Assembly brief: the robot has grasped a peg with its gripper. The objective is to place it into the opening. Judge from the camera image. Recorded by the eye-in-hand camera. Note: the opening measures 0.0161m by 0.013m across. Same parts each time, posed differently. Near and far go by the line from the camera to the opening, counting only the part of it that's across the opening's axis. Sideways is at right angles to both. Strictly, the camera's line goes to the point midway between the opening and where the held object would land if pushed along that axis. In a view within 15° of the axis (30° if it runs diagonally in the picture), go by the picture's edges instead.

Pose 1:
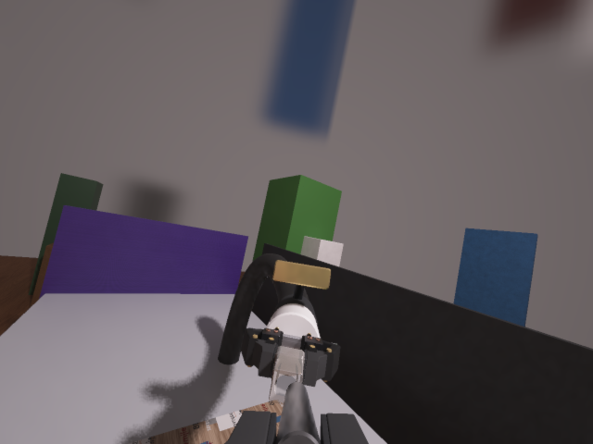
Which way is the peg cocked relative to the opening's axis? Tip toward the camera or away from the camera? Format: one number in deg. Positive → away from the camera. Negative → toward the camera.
19
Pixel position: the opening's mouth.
(285, 387)

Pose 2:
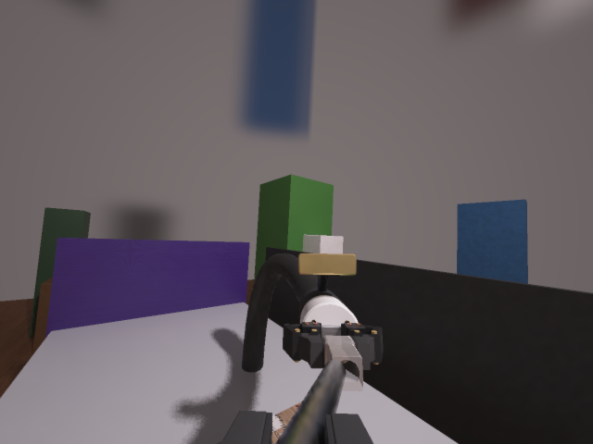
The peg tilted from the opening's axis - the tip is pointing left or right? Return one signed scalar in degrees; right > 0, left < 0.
11
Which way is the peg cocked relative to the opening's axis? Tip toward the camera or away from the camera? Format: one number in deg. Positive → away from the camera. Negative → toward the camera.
14
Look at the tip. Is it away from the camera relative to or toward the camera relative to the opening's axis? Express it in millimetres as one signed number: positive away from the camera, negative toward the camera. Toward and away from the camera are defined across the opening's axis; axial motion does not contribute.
-4.5
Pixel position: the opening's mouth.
(347, 373)

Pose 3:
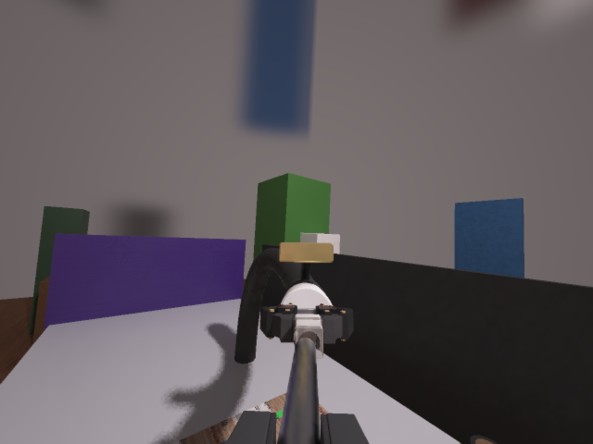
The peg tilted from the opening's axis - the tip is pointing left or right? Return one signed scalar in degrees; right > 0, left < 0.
3
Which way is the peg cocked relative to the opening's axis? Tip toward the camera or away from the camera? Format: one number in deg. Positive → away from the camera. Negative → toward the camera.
0
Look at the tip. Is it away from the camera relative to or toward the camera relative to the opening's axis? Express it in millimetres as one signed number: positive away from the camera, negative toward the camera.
-0.3
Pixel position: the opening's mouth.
(309, 343)

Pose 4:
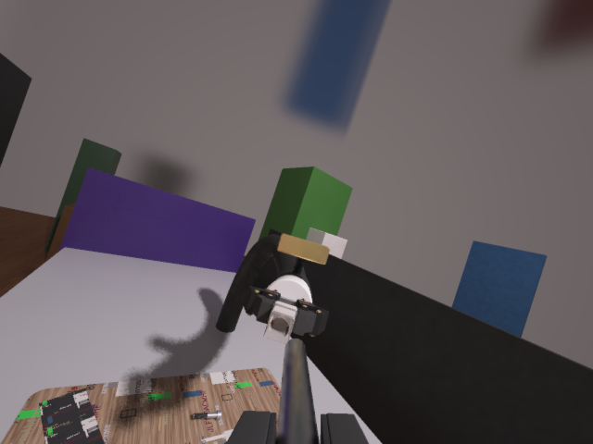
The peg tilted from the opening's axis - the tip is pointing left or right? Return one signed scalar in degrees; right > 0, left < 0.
-2
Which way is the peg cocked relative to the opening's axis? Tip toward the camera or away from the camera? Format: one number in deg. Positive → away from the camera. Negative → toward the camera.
2
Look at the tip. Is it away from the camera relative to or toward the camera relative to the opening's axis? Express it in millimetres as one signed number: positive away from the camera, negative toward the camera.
1.7
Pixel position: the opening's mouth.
(279, 328)

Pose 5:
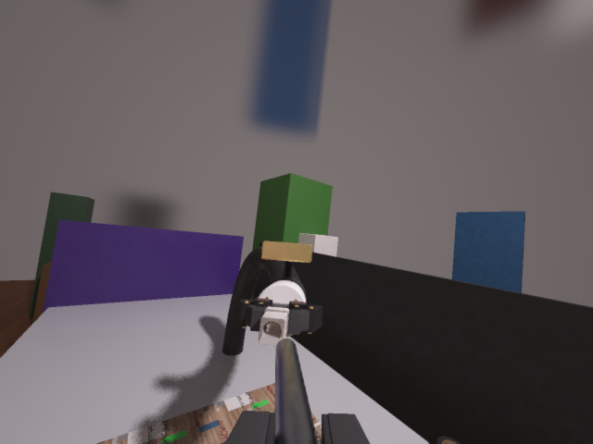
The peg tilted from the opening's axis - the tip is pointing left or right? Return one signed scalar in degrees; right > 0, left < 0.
-6
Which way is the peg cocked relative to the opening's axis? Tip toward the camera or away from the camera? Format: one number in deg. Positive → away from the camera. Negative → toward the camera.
2
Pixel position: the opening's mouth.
(271, 331)

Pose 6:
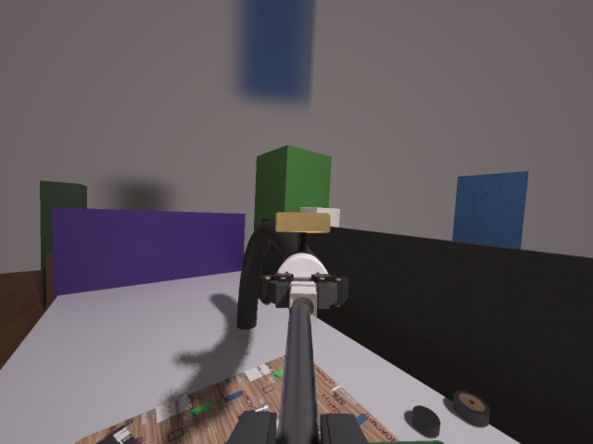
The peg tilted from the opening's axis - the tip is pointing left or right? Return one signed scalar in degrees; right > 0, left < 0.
0
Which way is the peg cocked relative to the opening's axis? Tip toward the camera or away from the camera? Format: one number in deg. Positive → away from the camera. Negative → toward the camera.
-12
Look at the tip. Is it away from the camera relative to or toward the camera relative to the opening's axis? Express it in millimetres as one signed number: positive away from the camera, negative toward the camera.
-1.1
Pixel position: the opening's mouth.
(303, 307)
